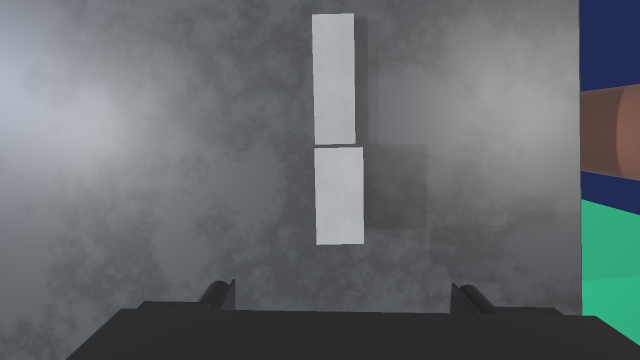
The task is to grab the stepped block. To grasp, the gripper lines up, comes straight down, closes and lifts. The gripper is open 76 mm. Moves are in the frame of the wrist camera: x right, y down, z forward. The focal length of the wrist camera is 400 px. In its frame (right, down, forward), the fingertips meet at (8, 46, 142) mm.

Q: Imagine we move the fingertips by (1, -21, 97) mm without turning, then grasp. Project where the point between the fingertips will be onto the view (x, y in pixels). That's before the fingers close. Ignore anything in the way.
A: (334, 221)

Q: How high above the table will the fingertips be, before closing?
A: 30 mm

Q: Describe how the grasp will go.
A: It's held firmly, and lifts cleanly.
